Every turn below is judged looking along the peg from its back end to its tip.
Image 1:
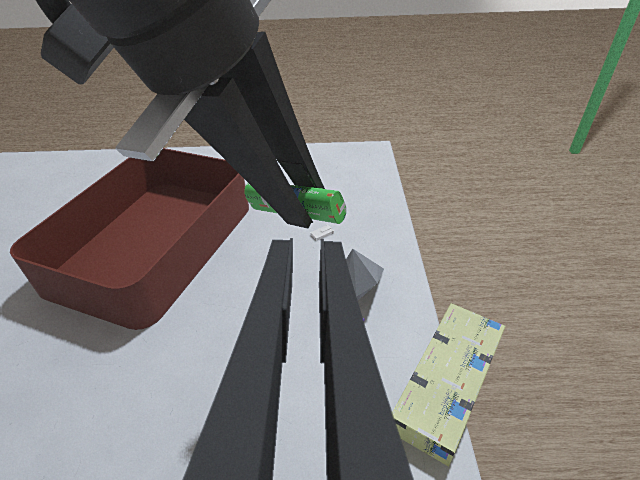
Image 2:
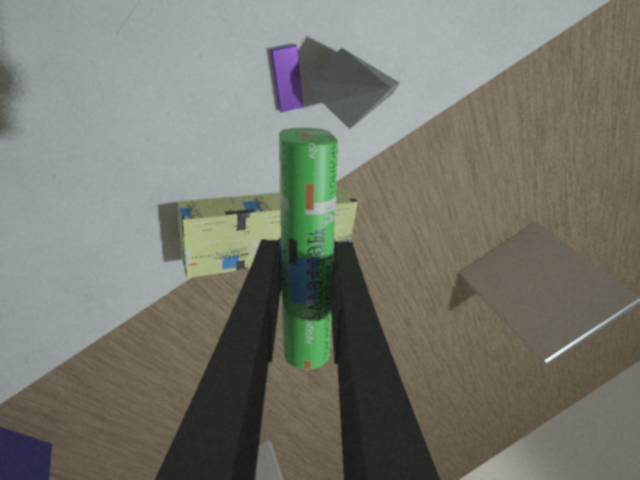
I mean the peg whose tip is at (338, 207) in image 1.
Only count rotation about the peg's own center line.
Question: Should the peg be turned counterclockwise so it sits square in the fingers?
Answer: no

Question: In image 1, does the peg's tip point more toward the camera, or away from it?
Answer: toward

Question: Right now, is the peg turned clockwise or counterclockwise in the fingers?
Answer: counterclockwise
